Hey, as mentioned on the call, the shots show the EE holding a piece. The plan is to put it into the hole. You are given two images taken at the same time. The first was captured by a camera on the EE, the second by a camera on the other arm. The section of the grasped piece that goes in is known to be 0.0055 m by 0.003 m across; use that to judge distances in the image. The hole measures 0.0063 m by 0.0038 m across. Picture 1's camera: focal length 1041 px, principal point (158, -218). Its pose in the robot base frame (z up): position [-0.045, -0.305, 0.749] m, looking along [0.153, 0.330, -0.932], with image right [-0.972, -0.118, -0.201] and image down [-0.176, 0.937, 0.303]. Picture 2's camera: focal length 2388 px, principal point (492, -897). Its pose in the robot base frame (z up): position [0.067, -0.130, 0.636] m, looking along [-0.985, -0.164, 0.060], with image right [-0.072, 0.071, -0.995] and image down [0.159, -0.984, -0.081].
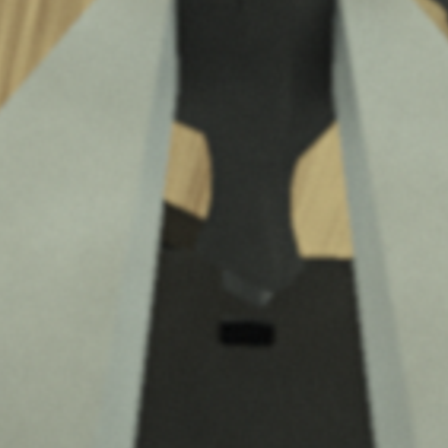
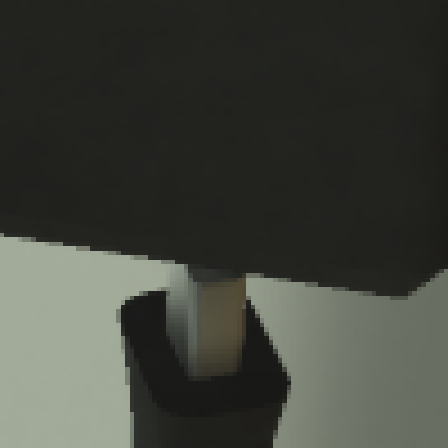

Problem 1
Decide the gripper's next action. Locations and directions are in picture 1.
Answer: Roll the piece 32 deg anticlockwise, as seen from its rear end. Then push it straight in.
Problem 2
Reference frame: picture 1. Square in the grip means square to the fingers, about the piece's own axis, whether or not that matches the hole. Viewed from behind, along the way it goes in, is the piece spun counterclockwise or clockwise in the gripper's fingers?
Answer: clockwise
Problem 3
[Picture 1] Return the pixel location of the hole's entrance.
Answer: (246, 332)
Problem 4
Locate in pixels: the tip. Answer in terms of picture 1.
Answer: (247, 290)
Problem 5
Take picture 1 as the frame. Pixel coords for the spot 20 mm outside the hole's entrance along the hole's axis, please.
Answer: (246, 187)
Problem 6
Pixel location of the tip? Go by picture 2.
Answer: (208, 255)
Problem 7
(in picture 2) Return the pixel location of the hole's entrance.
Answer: (219, 140)
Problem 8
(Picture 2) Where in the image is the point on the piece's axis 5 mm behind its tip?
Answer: (203, 347)
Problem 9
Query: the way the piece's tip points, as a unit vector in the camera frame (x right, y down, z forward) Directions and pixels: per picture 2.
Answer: [0.06, -1.00, -0.05]
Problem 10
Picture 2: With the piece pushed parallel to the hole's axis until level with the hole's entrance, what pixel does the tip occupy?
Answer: (215, 139)
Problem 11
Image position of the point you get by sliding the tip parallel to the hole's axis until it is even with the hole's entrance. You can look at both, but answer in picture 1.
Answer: (247, 333)
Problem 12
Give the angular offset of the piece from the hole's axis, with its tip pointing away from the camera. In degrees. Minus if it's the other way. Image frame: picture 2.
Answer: -2
